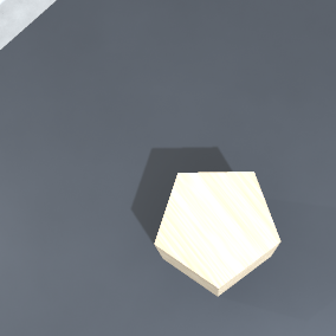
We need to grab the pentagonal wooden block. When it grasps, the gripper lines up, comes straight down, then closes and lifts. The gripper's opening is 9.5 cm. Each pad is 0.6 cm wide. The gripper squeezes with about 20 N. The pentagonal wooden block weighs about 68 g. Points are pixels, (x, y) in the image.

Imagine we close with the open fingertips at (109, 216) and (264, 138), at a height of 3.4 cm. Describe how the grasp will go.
It slips out as the fingers close.
